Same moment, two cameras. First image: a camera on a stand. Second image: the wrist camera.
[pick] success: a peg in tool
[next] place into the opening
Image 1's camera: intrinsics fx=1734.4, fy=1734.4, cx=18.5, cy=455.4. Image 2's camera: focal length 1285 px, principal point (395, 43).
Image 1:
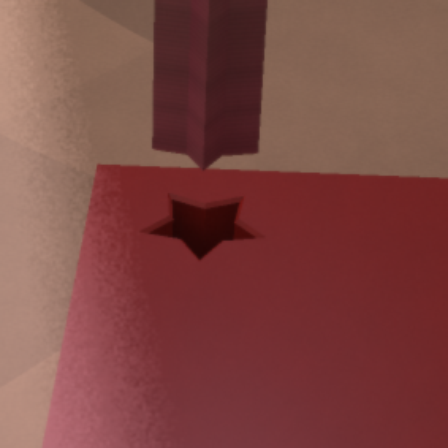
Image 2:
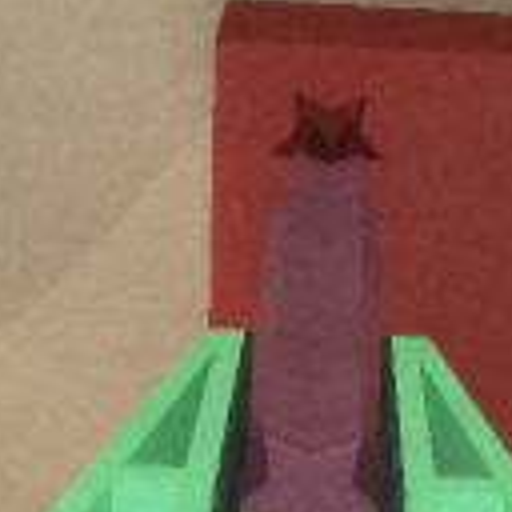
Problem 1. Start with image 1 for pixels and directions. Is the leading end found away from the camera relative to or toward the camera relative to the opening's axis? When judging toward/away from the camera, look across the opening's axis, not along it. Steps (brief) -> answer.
Image 1: leading end at (206, 143), opening at (203, 223)
Image 2: leading end at (326, 191), opening at (328, 141)
Let g be the gap along the axis, d the offset away from image 1's camera, and s the offset to the right in image 1
s ≈ 0.0 mm
In image 1 it looks 10.2 mm out along the axis: 0.83 g + 0.55 d = 10.2
In image 2 it looks 6.4 mm out along the axis: 0.42 g - 0.91 d - 0.03 s = 6.4
Solving: g = 13.0 mm, d = -1.0 mm
So: Toward
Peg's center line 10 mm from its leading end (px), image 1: (208, 74)
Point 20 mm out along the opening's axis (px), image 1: (208, 91)
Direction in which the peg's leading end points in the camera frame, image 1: [0.04, 0.75, 0.66]
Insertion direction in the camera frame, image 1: [0.04, 0.75, 0.66]
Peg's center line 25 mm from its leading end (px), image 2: (320, 296)
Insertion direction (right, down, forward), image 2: [-0.03, -0.35, 0.94]
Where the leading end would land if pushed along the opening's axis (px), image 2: (328, 148)
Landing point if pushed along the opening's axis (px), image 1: (202, 227)
